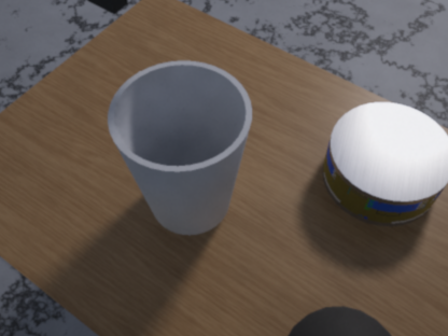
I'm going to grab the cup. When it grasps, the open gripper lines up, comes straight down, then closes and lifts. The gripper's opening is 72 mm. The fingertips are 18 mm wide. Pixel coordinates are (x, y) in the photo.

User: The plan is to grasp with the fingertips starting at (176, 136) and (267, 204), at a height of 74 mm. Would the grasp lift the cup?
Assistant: Yes
